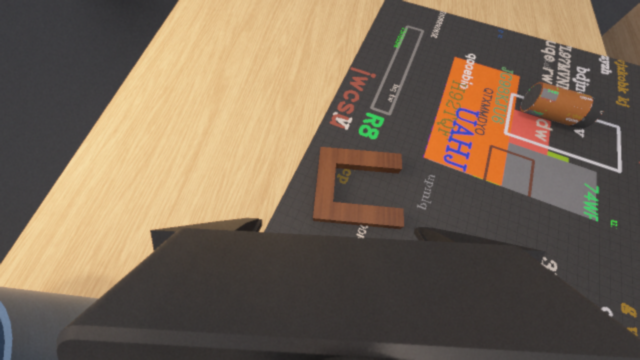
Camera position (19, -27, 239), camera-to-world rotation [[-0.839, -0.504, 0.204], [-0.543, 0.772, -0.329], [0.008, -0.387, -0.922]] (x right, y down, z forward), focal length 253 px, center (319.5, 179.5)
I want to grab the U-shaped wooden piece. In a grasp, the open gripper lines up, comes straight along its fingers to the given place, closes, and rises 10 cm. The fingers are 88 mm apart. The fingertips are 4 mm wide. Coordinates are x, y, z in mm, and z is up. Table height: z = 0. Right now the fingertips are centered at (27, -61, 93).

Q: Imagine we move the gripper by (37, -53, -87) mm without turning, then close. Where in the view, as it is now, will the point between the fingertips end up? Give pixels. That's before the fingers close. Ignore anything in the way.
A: (327, 181)

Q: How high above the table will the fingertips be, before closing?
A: 6 mm

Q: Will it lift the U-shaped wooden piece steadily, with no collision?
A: Yes

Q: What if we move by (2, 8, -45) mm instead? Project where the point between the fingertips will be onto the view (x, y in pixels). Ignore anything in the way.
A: (325, 247)

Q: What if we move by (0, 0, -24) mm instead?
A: (335, 233)

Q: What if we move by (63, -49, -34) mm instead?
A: (300, 144)

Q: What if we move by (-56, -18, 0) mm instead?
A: (440, 253)
